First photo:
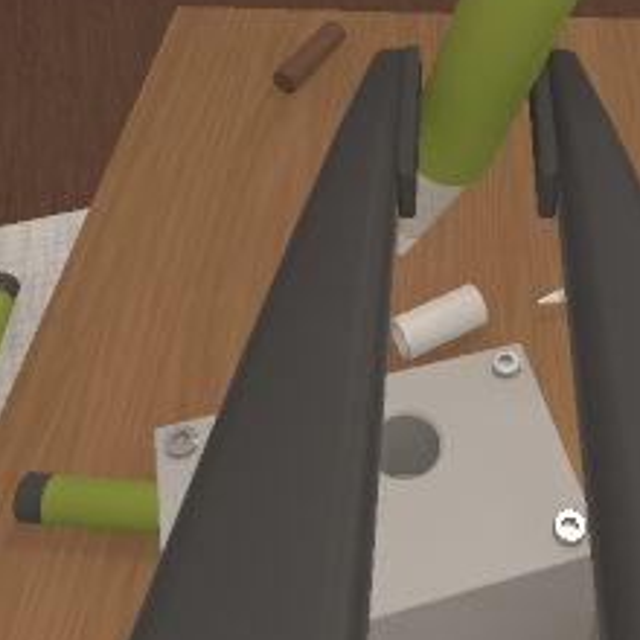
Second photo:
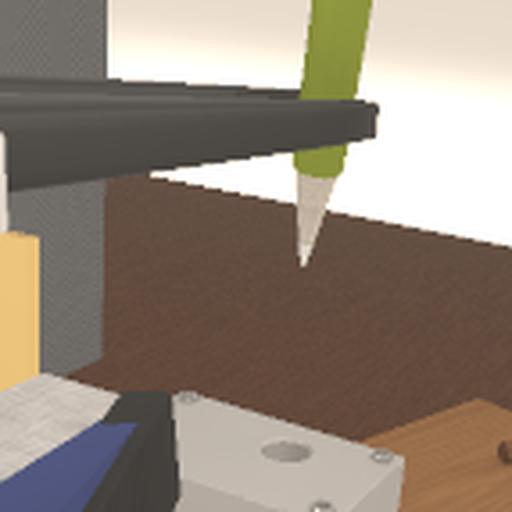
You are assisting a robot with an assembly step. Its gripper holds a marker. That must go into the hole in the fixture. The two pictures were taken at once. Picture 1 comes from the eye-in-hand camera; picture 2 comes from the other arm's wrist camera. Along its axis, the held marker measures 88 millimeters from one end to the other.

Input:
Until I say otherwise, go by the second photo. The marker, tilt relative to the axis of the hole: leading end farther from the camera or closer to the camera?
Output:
farther

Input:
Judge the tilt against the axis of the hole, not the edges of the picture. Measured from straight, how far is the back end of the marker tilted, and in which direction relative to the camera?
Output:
18°, toward the camera

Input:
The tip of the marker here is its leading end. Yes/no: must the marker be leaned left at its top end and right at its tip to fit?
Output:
yes

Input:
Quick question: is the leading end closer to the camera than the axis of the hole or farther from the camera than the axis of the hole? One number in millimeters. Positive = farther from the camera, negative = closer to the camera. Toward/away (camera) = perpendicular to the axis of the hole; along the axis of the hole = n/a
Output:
0

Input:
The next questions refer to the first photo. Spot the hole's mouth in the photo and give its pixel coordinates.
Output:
[404, 443]

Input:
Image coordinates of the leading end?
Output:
[401, 251]

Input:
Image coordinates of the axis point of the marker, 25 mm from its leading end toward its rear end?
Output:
[437, 172]

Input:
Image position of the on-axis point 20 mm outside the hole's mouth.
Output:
[403, 385]

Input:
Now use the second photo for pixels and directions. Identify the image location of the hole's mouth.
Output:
[286, 449]

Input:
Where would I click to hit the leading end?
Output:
[302, 264]

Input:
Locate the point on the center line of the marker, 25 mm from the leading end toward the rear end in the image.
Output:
[314, 187]

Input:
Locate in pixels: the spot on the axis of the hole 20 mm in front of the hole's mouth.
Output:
[291, 389]

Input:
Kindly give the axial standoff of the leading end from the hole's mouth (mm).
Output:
59

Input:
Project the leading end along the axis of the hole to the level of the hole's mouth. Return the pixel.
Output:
[286, 449]

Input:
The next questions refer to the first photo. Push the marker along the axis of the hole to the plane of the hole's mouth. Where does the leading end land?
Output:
[404, 443]

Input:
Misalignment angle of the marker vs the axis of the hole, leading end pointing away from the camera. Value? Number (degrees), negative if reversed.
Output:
12

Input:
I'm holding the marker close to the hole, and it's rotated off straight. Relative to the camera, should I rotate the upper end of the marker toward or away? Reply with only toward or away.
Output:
away
